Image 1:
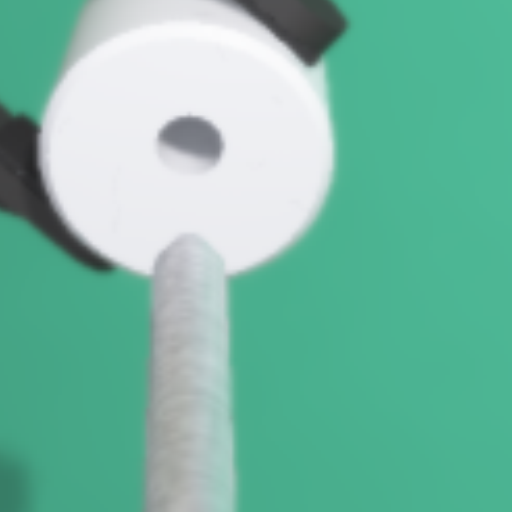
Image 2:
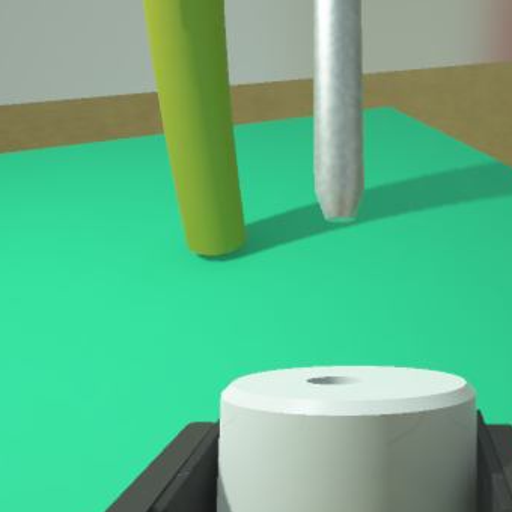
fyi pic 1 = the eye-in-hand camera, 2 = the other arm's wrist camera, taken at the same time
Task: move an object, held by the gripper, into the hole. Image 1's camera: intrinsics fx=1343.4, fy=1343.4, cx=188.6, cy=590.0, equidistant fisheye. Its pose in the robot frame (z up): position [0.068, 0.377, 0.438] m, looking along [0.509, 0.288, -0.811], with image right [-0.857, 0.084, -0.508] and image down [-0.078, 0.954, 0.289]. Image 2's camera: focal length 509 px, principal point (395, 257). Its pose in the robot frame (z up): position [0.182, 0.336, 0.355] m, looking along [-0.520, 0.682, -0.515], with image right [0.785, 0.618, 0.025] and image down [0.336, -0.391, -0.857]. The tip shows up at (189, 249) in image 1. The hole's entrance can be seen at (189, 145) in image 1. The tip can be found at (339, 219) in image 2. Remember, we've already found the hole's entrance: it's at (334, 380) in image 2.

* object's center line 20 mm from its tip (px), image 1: (189, 363)
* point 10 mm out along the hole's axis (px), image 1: (185, 185)
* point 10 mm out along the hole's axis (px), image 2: (336, 305)
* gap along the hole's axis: 22 mm
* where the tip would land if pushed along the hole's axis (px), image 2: (337, 378)
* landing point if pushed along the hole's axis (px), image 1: (198, 153)
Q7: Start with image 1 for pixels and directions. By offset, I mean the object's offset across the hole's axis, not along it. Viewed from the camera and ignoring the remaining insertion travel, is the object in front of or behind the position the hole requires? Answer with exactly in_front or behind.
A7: behind
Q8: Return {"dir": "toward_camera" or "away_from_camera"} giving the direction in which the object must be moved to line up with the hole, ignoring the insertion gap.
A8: {"dir": "toward_camera"}
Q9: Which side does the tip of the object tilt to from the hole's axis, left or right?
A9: left
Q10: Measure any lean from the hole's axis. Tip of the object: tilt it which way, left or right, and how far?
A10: 3° to the right
